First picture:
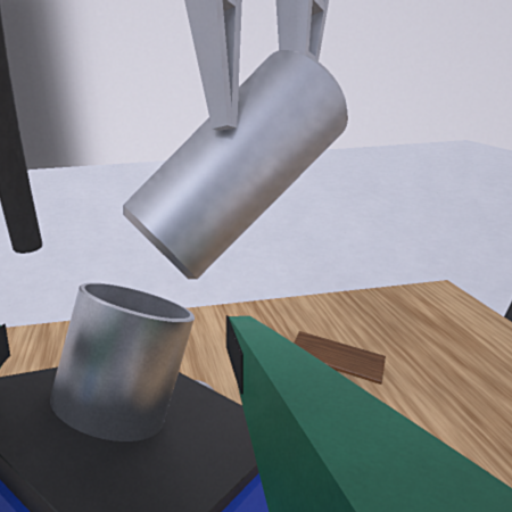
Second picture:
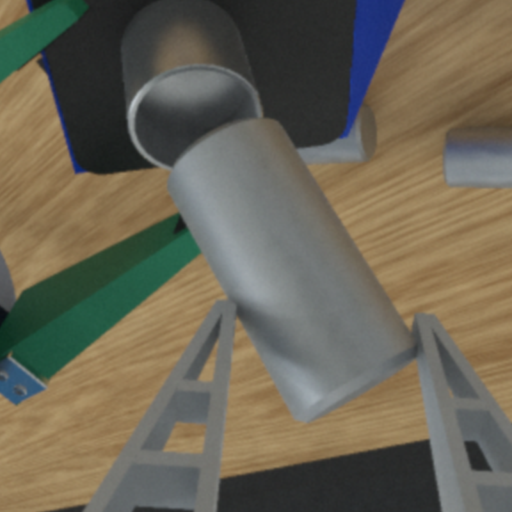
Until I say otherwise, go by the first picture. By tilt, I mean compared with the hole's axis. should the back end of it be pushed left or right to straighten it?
left
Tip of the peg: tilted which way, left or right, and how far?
29.0° to the left
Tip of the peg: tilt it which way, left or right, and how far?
29.0° to the right
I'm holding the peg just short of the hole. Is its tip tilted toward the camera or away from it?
Toward the camera.
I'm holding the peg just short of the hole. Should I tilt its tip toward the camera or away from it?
Away from the camera.
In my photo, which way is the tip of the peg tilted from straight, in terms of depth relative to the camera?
Toward the camera
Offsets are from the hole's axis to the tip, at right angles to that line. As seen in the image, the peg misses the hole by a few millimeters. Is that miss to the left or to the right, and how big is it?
To the right, 1 mm
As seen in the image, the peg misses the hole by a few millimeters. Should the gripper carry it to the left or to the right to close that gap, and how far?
To the left, 1 mm
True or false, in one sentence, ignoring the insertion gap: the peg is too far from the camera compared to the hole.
True, it is too far from the camera.
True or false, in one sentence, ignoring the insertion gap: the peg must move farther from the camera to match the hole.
False, it must not move farther from the camera.
